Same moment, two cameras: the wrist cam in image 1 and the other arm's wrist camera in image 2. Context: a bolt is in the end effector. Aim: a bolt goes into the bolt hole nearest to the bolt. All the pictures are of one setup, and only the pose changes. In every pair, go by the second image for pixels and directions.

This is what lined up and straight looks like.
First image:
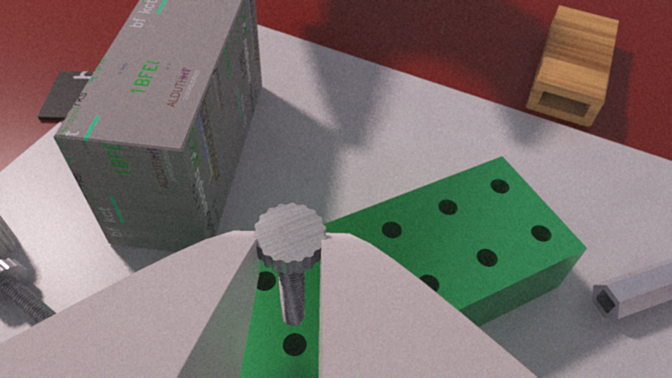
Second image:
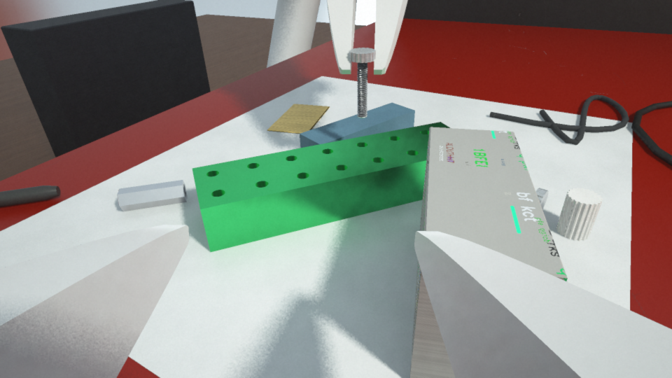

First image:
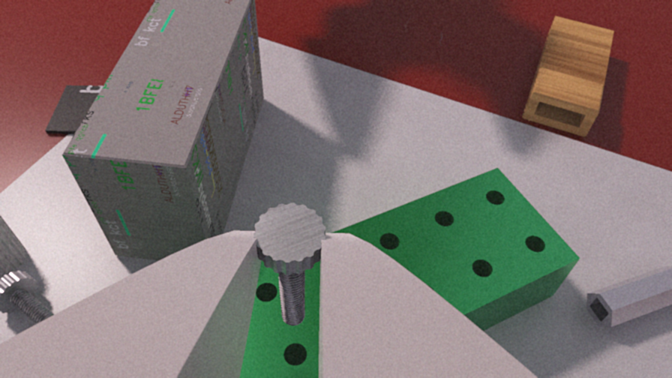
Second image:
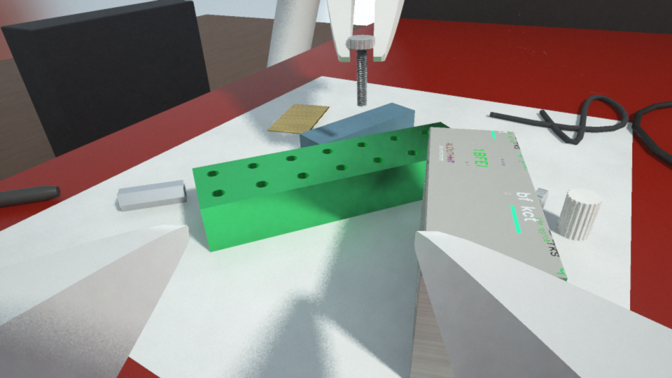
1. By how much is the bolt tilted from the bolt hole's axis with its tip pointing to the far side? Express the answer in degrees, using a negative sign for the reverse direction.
0
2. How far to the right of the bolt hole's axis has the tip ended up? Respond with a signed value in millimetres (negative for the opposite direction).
0
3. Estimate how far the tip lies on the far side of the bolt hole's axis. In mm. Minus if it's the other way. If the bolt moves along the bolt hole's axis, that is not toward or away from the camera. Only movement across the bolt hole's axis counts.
0
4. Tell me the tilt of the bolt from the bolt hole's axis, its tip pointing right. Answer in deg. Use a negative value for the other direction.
1
